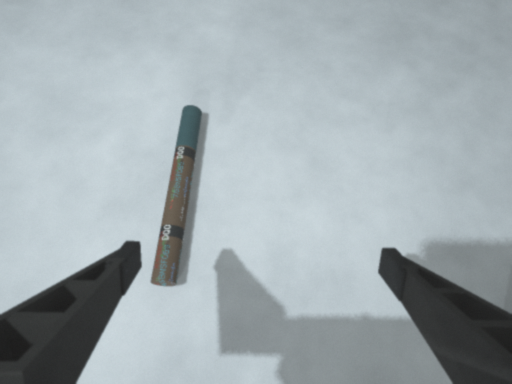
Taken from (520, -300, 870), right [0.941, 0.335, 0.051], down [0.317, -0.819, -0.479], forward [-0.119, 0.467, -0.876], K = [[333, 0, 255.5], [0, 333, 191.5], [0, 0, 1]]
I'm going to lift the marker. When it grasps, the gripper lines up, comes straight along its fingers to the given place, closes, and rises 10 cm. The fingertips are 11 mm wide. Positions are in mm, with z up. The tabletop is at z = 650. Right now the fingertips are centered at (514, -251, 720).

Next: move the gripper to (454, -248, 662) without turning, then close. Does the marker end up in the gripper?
Yes.
